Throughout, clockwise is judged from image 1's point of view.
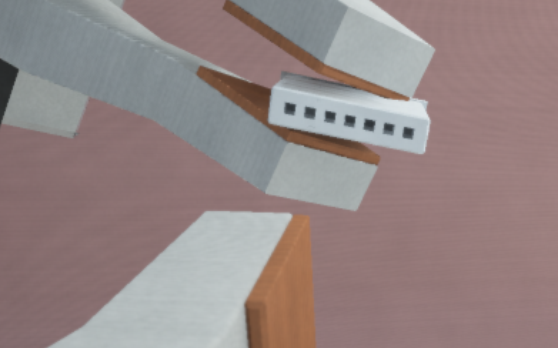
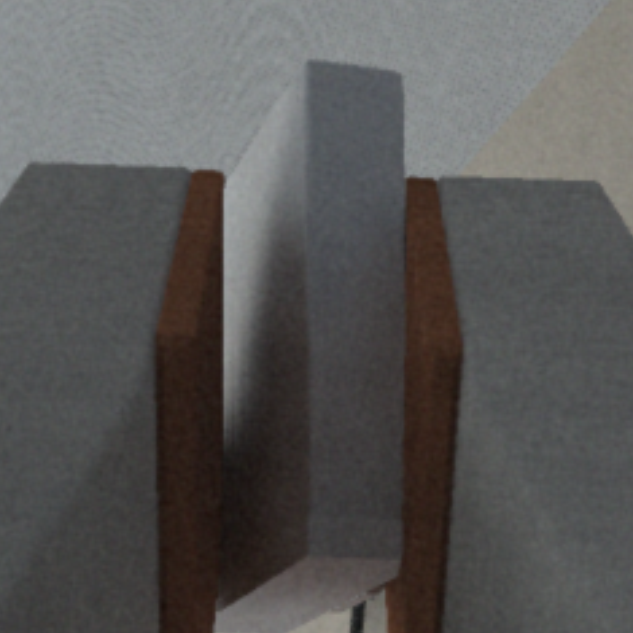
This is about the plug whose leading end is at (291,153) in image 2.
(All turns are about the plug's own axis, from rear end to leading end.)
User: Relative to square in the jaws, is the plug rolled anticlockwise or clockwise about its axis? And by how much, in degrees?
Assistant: 16° anticlockwise
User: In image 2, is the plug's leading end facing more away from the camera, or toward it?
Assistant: Away
